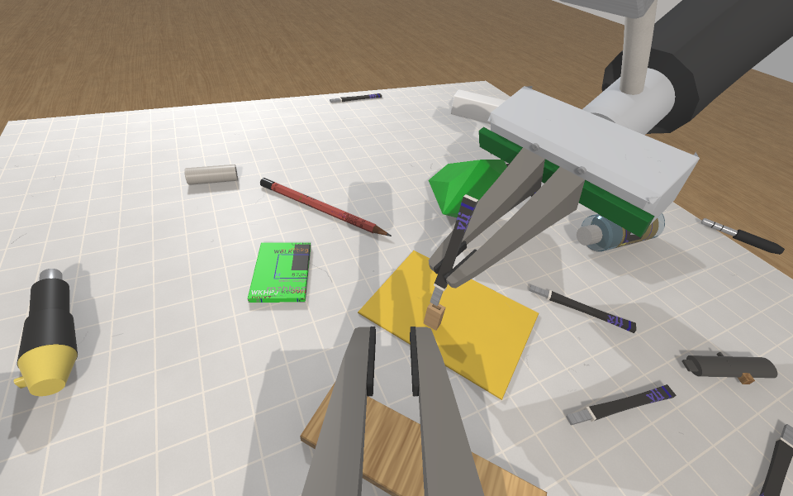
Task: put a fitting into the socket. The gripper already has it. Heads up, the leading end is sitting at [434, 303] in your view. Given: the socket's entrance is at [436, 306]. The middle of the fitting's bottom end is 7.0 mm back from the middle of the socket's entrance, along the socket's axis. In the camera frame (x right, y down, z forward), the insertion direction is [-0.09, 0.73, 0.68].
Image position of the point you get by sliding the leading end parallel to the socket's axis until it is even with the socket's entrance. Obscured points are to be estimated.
[432, 309]
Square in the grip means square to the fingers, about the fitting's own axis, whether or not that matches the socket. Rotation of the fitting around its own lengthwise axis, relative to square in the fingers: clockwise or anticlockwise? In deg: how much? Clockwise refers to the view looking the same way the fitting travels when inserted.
Can't tell exactly from this view: somewhere between 2 degrees anticlockwise and 39 degrees anticlockwise. A closer look or another angle would help.
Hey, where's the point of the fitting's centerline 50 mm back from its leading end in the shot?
[456, 240]
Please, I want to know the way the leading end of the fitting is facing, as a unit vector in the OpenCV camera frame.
[-0.19, 0.81, 0.56]
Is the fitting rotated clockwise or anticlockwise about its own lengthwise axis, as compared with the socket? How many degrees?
Unclear from this view: somewhere between 16 degrees clockwise and 21 degrees anticlockwise. I'd look again from closer, or from another side.
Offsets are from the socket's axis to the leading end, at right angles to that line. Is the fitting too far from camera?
No
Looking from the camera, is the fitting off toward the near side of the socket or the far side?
Near side
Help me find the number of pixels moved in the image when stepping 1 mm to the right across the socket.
1.5
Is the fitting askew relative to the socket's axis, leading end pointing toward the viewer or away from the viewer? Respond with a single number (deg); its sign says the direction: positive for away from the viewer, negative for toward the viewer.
-10
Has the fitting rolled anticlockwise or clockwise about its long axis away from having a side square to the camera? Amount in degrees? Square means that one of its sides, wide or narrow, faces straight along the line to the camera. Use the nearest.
Unclear from this view: probably between 23 degrees clockwise and 14 degrees anticlockwise. A closer look or another angle would help.
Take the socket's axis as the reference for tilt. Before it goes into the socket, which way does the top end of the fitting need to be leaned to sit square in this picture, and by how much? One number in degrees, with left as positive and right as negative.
3°
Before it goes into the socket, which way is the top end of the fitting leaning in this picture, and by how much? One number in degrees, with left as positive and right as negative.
-3°
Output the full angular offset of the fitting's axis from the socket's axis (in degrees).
10 degrees
